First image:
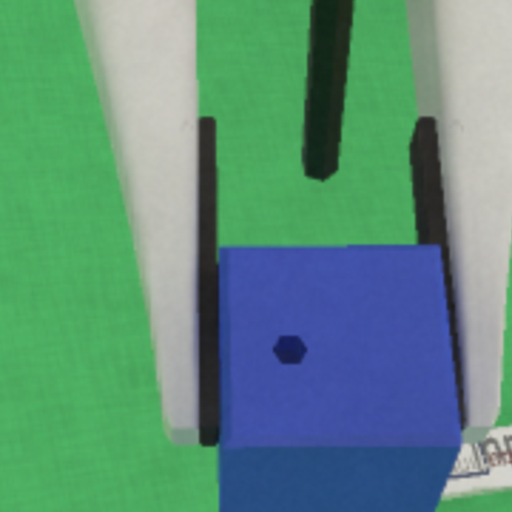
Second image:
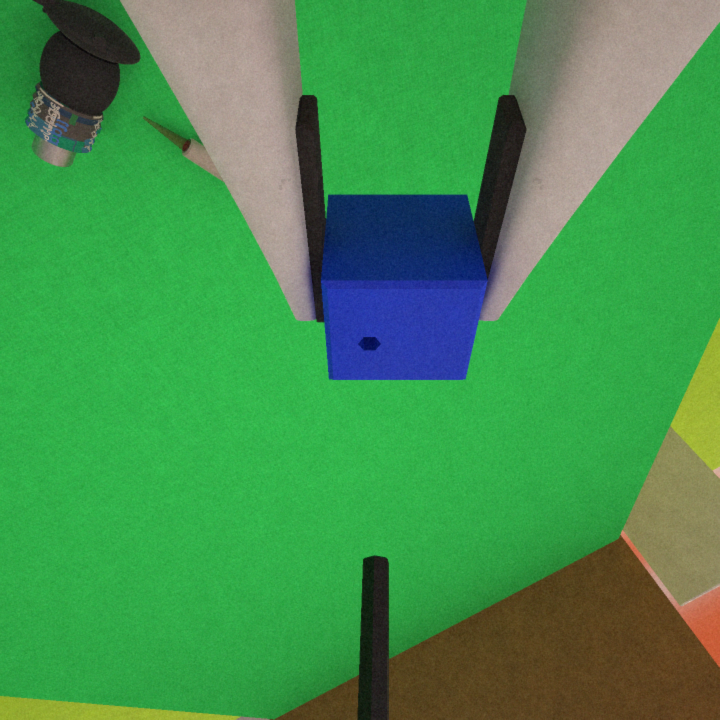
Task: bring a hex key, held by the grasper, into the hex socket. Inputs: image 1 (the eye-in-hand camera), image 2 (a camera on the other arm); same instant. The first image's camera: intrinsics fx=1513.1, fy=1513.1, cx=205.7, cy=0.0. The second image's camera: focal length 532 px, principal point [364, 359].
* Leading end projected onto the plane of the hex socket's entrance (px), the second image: [372, 338]
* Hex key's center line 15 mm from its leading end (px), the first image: [327, 68]
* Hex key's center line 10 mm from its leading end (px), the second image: [374, 658]
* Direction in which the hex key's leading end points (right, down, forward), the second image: [0.03, -0.75, 0.66]
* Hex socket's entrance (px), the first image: [290, 349]
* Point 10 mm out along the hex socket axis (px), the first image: [295, 308]
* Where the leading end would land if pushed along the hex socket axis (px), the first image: [294, 337]
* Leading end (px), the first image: [319, 166]
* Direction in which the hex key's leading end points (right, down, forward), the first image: [0.02, 0.59, 0.81]
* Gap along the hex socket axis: 35.1 mm
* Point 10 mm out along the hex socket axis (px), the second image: [369, 393]
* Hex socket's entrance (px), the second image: [369, 343]
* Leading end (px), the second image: [376, 559]

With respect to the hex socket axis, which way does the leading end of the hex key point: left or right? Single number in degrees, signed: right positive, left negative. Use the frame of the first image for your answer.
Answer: 1.9

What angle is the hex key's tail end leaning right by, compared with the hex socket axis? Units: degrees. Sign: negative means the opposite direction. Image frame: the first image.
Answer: -1.9

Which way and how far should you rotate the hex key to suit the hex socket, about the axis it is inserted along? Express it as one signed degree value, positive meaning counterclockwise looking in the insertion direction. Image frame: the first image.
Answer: +22.0°

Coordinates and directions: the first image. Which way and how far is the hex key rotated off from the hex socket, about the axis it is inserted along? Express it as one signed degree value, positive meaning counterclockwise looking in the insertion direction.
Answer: -22.0°

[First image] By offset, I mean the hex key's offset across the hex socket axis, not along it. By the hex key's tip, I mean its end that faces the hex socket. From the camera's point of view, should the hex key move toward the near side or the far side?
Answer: Toward the near side.

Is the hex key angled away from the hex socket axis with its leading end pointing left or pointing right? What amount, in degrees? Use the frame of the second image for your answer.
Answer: 1.9° right

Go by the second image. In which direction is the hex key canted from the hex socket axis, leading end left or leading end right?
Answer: Right

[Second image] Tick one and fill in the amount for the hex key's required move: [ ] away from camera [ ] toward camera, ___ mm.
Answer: Away from camera, 1.3 mm

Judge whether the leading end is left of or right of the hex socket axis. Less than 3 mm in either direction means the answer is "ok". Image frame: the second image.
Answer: ok
